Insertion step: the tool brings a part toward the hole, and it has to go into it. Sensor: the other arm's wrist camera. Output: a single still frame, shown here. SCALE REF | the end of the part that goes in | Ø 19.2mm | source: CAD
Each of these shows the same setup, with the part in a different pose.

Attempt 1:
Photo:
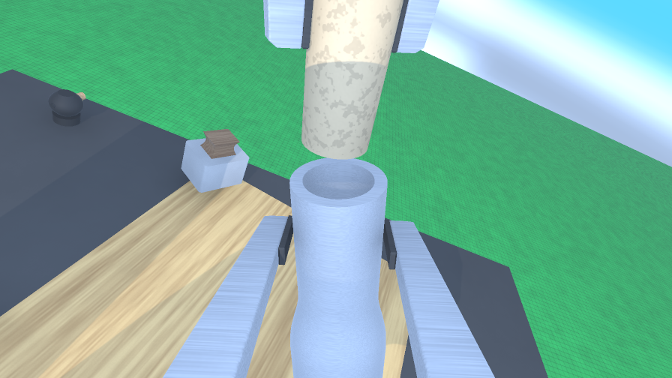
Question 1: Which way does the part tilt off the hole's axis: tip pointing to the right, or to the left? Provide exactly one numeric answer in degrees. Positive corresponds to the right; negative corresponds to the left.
-8
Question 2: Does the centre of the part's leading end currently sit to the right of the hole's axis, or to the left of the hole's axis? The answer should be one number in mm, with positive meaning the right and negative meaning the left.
-1.0
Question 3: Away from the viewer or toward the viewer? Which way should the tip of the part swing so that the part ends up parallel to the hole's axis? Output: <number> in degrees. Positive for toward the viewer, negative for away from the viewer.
3
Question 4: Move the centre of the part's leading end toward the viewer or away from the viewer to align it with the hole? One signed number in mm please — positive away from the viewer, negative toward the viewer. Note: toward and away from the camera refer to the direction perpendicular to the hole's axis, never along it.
-2.9
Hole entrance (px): (338, 179)

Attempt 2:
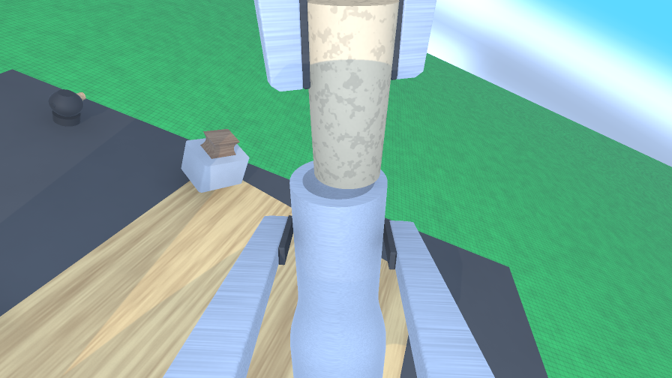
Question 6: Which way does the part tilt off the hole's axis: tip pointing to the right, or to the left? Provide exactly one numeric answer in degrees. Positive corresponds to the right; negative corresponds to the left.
0
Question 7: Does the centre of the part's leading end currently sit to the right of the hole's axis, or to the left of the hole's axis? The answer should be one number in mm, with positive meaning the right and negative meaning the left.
2.3
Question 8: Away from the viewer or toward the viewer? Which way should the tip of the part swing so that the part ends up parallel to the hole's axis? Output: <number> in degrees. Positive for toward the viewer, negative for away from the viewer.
1
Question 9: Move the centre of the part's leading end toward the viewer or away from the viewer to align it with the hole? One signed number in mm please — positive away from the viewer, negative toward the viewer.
-0.4
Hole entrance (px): (338, 179)

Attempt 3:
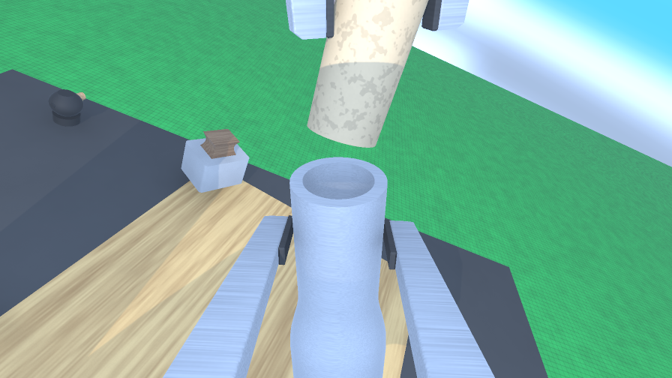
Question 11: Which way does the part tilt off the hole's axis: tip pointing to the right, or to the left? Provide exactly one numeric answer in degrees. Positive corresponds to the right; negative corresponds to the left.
-16
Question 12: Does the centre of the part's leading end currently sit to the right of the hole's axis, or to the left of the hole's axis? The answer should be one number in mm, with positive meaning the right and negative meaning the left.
0.8
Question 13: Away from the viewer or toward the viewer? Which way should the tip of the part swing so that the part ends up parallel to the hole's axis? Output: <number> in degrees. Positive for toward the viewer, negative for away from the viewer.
-11
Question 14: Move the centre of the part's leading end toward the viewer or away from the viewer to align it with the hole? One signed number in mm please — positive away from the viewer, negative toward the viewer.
1.7
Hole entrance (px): (338, 179)

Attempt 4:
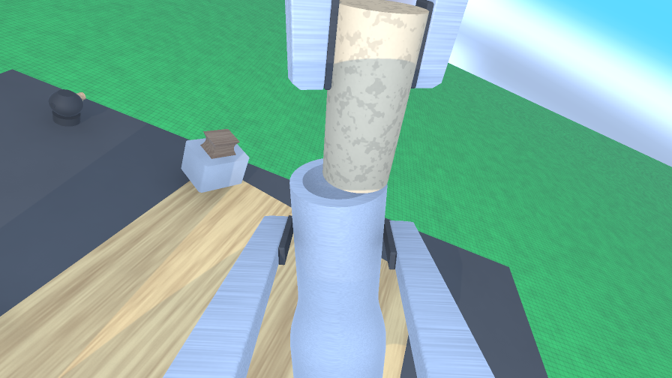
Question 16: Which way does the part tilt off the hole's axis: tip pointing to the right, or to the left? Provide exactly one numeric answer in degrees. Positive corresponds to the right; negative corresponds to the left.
-6
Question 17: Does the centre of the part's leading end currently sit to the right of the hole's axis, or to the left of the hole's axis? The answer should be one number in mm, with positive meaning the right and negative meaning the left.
4.6
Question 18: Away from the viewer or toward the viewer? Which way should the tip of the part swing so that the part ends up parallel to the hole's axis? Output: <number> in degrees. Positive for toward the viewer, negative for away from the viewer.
1
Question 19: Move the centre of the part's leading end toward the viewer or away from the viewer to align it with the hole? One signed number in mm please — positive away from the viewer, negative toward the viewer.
0.1
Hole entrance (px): (338, 179)

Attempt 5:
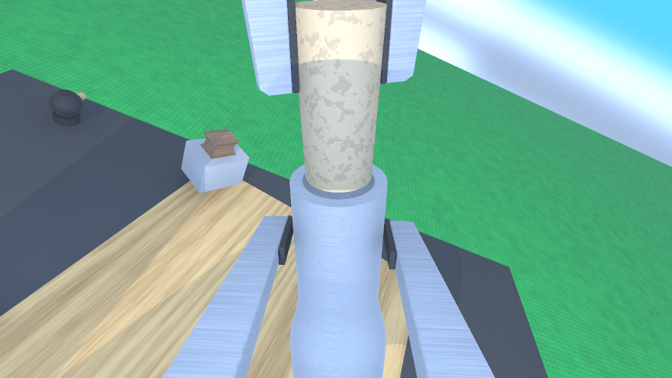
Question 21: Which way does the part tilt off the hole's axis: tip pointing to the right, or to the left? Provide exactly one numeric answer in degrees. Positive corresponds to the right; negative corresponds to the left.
0
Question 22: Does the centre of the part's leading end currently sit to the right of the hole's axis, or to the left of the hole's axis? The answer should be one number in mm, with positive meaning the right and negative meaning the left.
0.0
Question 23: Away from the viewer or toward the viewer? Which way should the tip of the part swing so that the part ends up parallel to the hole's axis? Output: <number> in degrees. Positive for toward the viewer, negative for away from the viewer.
0
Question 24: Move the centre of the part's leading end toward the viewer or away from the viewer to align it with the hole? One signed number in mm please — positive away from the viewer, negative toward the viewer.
0.0
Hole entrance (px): (338, 179)

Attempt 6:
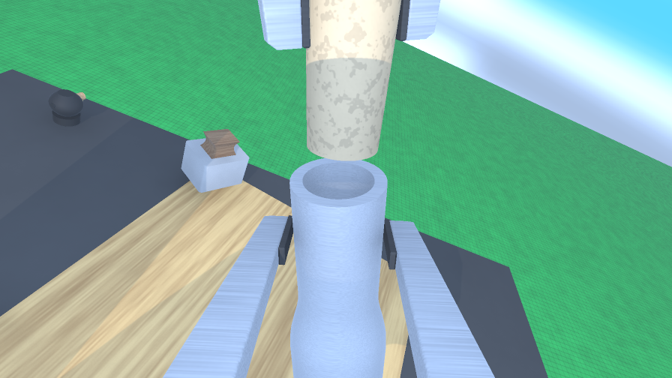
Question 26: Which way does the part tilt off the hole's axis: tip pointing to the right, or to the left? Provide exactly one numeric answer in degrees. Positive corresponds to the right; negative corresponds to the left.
-4
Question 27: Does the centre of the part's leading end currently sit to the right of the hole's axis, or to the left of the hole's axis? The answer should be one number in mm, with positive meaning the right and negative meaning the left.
0.9
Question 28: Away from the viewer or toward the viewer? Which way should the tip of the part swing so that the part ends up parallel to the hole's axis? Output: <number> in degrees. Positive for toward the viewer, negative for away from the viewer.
-3
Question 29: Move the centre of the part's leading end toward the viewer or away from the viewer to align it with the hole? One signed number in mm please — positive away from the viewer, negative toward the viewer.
3.1
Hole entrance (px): (338, 179)

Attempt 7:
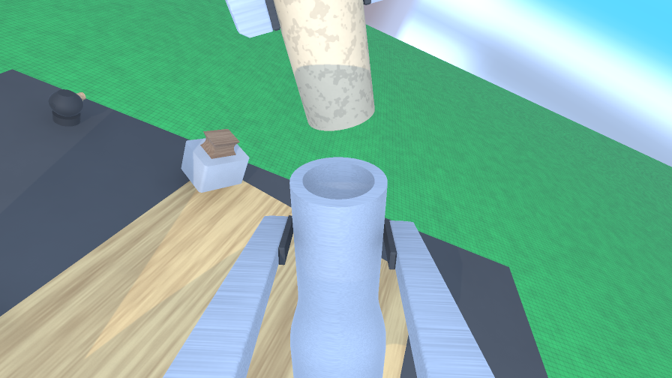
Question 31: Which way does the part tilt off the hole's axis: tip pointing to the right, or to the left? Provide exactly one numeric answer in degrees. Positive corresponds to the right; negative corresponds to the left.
11
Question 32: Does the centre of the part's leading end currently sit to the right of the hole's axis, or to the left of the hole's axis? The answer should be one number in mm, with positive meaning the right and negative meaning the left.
0.6
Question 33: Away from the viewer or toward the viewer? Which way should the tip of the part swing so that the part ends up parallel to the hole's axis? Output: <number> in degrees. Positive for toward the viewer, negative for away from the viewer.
4
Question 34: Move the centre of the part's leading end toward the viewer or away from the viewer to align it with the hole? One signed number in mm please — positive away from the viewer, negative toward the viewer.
-5.5
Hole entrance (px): (338, 179)

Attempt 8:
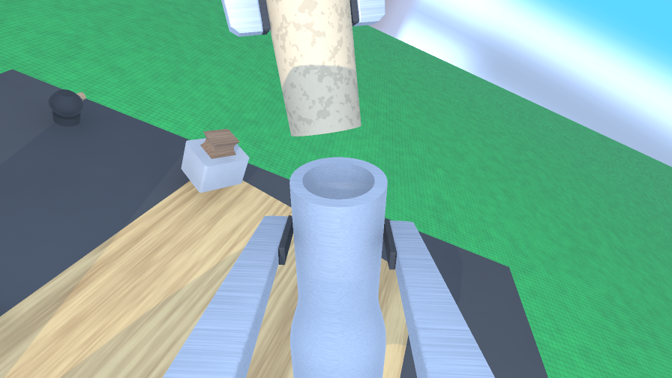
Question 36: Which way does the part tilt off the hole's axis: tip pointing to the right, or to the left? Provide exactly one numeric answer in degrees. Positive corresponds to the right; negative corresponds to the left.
8
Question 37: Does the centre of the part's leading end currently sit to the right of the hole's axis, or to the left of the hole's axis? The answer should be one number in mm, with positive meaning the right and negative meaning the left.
-3.2
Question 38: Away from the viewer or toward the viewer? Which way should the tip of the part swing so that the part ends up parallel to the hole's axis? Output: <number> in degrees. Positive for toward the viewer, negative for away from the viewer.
-18
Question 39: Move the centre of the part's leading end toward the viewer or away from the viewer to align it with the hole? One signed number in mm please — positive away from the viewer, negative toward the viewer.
0.1
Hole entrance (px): (338, 179)
